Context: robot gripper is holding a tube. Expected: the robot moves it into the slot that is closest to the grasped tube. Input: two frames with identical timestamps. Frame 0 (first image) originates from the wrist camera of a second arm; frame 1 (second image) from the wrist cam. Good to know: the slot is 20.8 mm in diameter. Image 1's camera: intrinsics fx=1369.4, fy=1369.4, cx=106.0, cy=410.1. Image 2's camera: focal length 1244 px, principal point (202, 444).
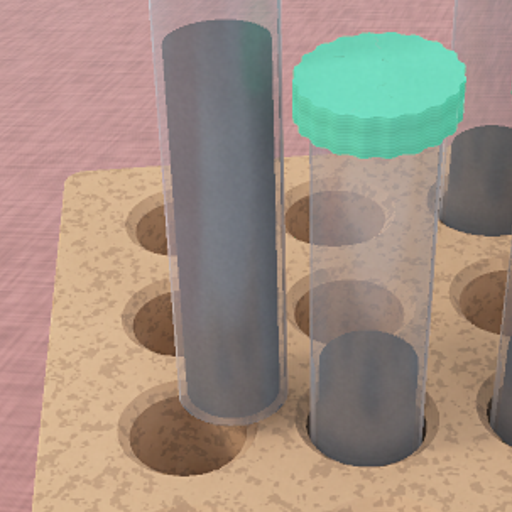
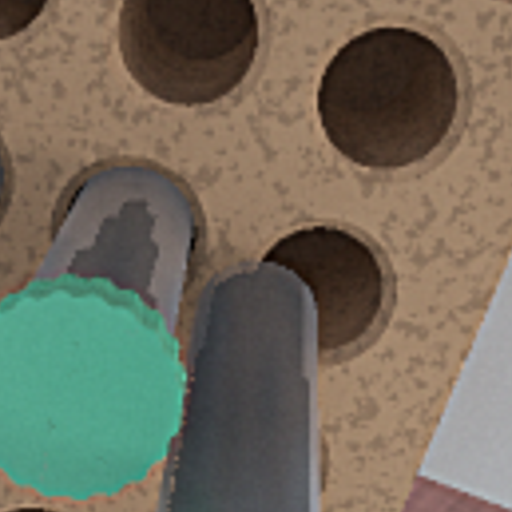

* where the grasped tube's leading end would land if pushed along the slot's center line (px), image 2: (256, 313)
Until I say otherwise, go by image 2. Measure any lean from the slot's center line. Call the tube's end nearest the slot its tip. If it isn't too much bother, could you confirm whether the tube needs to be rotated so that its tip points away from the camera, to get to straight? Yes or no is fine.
Yes
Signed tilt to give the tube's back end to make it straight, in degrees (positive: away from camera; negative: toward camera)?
-5°
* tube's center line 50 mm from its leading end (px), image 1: (221, 140)
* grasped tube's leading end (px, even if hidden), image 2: (256, 315)
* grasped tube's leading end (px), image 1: (233, 396)
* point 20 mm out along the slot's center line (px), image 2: (324, 337)
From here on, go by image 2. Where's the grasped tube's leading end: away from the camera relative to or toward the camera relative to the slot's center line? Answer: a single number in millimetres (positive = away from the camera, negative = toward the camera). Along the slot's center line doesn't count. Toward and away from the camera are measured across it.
2.3
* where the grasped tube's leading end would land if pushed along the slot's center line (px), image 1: (233, 400)
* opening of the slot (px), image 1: (187, 425)
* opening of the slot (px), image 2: (318, 294)
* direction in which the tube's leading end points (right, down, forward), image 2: [0.07, -0.50, 0.86]
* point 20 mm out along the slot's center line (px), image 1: (179, 338)
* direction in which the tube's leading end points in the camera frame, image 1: [0.09, 0.79, 0.60]
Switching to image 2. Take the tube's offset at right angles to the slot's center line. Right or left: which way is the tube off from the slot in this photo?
It's off to the left.
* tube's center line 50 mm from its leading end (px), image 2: (241, 479)
